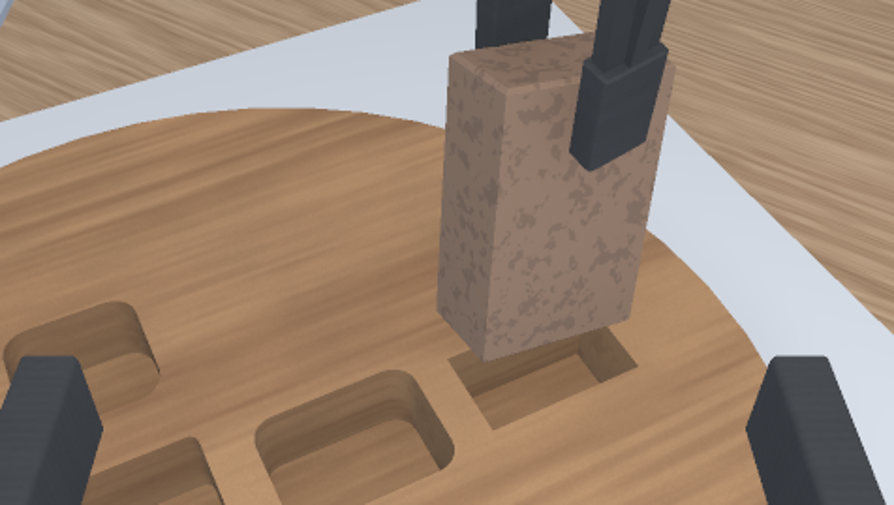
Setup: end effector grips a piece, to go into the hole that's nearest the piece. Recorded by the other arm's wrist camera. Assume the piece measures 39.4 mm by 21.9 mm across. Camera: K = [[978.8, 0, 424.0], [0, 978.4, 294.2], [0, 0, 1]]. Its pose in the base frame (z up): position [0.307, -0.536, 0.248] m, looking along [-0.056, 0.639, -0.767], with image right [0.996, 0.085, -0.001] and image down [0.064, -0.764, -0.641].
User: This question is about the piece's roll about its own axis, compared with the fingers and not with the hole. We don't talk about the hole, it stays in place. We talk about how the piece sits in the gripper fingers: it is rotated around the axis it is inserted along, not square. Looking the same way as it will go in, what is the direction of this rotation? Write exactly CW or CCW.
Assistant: CW
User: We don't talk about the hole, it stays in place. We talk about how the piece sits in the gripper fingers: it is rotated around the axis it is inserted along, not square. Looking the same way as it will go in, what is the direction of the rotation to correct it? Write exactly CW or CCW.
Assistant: CCW
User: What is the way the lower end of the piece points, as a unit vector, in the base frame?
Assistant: [-0.01, -0.28, -0.96]
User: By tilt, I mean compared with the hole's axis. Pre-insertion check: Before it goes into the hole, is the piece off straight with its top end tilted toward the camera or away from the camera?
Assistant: Its top end is tilted 16° away from the camera.
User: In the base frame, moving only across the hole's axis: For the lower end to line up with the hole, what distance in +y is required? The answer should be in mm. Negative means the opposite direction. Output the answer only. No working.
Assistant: -3
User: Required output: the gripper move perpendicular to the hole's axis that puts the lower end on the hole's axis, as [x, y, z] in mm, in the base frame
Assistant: [3.6, -3.2, 0.0]
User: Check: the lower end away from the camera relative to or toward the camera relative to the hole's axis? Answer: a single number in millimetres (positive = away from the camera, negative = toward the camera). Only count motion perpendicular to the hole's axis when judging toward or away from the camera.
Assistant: 3
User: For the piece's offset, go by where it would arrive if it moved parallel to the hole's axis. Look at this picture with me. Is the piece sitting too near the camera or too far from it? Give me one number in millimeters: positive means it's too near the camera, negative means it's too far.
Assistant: -3 mm
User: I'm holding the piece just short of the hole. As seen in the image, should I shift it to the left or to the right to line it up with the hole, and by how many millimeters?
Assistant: To the right, 4 mm
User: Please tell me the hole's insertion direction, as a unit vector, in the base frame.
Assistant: [0.00, 0.00, -1.00]
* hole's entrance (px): [542, 362]
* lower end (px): [532, 318]
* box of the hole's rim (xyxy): [447, 301, 638, 430]
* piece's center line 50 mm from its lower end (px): [555, 119]
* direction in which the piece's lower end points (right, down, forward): [-0.03, 0.83, 0.56]
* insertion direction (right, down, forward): [0.00, 0.64, 0.77]
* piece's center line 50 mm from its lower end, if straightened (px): [553, 158]
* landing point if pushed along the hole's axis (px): [527, 351]
